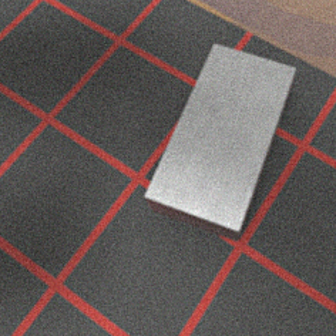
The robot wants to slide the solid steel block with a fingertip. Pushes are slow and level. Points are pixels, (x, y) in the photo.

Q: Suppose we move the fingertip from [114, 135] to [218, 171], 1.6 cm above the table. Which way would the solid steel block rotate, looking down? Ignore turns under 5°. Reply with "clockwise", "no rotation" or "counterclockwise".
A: counterclockwise
